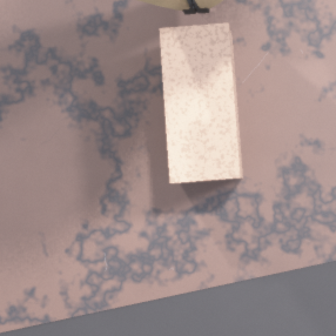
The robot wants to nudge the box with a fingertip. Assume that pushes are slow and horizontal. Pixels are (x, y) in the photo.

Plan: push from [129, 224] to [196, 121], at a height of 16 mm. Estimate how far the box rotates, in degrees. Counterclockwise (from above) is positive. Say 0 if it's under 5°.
28
